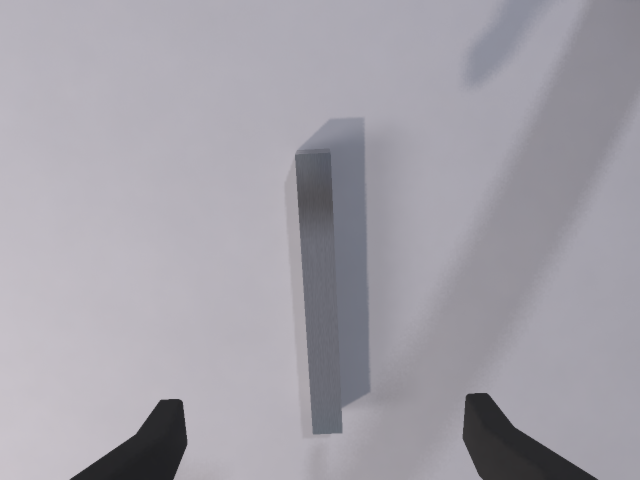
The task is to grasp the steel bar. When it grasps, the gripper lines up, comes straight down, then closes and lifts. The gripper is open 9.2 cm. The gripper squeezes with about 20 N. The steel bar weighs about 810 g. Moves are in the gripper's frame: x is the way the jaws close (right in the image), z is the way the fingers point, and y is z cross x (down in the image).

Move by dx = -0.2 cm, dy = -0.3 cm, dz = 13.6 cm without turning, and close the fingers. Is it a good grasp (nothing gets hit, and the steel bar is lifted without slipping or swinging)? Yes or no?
No

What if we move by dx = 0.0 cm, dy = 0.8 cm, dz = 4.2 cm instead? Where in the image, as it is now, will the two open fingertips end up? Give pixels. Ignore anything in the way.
(214, 373) and (432, 368)

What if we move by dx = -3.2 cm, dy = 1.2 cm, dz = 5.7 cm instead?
(152, 366) and (354, 362)

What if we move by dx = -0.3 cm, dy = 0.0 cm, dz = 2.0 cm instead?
(193, 388) and (440, 383)

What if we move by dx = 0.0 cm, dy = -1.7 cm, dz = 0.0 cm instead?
(180, 378) and (467, 372)

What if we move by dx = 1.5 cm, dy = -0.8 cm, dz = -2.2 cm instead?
(213, 449) and (541, 443)

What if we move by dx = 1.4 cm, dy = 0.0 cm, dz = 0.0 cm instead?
(226, 422) and (504, 417)

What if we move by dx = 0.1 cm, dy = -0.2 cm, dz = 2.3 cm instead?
(204, 377) and (449, 372)

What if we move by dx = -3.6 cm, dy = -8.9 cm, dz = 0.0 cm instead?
(22, 152) and (354, 146)
